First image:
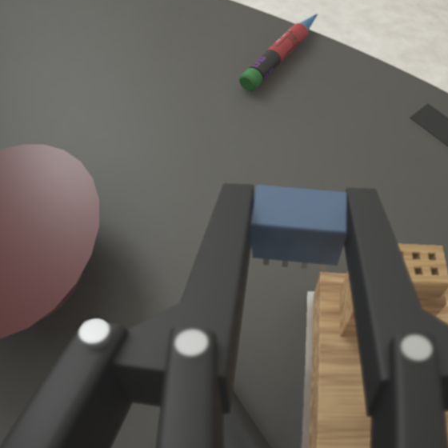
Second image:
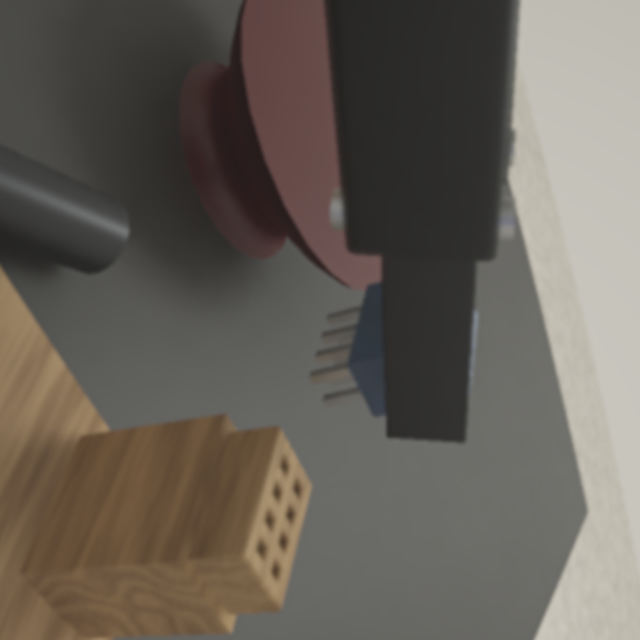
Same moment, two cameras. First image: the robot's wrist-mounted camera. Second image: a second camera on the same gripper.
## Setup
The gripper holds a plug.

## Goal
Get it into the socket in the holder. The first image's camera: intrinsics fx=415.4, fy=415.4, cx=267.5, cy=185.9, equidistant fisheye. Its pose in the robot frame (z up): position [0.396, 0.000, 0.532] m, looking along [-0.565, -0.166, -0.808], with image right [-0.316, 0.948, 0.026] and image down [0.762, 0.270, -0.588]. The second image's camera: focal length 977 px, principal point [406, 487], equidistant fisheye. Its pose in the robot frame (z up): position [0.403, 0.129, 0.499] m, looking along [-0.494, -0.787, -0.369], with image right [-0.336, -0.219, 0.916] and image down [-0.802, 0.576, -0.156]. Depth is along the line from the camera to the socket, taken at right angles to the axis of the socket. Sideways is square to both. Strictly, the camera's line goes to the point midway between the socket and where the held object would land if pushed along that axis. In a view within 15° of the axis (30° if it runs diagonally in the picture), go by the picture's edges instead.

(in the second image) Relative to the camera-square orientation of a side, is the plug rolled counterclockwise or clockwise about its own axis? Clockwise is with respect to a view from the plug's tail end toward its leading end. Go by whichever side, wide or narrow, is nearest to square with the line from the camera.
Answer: counterclockwise

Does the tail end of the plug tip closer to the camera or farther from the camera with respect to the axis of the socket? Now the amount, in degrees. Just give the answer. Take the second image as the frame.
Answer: 1° closer

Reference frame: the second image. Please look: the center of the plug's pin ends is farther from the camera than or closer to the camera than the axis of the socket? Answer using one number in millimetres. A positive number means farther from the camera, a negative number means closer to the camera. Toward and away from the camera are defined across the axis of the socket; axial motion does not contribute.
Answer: 23.4

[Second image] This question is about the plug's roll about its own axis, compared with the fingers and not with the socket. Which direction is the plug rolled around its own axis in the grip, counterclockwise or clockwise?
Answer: clockwise

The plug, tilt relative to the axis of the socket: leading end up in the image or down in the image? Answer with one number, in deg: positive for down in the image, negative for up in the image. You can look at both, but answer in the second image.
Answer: 4

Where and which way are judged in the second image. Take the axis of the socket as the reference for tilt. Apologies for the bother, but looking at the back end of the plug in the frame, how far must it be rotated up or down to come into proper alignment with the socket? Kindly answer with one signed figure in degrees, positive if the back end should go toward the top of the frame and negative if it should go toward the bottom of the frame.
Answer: -4°

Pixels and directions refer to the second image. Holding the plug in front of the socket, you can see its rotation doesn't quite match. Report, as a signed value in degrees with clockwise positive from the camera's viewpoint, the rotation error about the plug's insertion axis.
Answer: +3 degrees

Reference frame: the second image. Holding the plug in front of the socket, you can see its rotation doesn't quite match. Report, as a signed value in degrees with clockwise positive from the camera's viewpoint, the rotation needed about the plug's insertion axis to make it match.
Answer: -3 degrees
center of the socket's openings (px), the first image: [409, 262]
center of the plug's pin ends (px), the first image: [295, 257]
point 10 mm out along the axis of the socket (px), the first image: [420, 243]
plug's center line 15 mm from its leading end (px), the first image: [298, 228]
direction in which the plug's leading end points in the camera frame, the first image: [0.01, 0.61, 0.79]
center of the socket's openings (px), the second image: [281, 516]
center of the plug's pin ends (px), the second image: [326, 359]
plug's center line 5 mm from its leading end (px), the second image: [354, 352]
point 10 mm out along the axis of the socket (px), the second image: [345, 510]
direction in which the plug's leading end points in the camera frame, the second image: [-0.93, 0.17, 0.33]
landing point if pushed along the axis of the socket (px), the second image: [322, 360]
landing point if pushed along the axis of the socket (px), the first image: [295, 258]

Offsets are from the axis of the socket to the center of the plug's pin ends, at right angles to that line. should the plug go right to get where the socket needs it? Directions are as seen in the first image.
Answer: yes

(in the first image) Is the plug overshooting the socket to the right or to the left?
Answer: left
